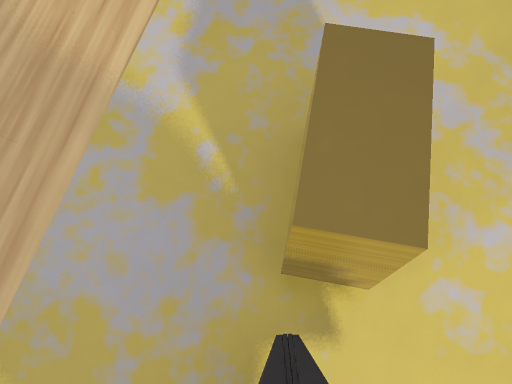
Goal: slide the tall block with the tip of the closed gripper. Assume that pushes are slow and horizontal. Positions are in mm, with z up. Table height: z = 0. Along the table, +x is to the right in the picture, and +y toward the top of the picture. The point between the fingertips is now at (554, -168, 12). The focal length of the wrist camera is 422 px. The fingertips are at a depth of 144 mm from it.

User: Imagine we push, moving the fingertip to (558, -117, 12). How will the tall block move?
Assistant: It slides, and turns clockwise by about 20° (seen from above).
